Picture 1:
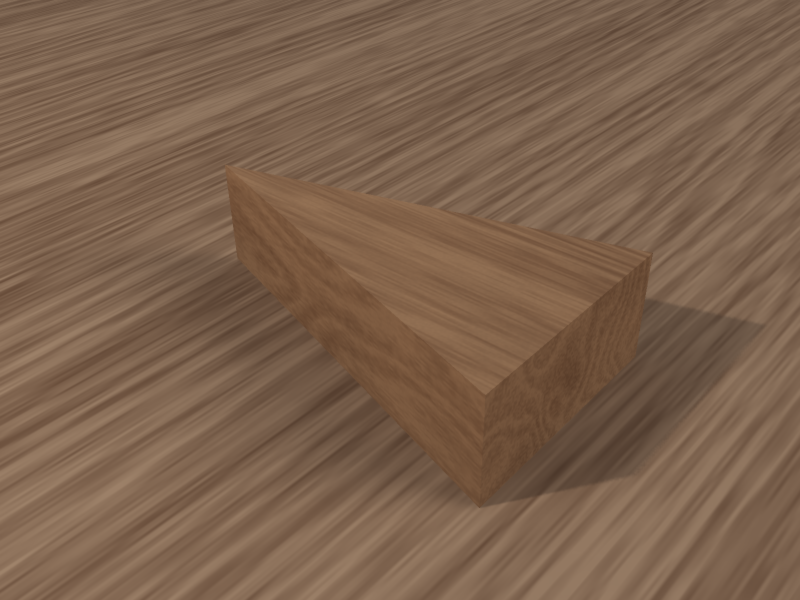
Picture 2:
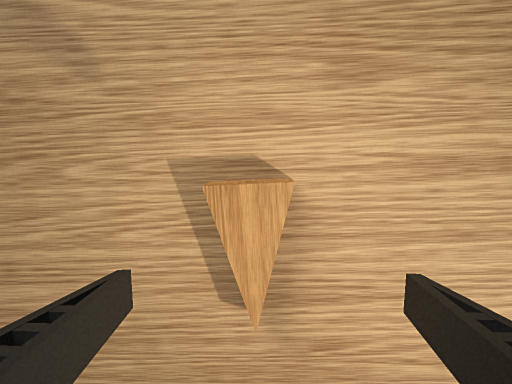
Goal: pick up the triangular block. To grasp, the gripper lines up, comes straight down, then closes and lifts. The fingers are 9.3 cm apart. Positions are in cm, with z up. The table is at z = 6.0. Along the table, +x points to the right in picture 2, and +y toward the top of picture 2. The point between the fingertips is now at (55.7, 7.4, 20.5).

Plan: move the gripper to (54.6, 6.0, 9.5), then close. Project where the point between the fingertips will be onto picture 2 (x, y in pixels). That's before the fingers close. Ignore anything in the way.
(250, 237)

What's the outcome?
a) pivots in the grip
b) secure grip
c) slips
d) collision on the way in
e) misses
e
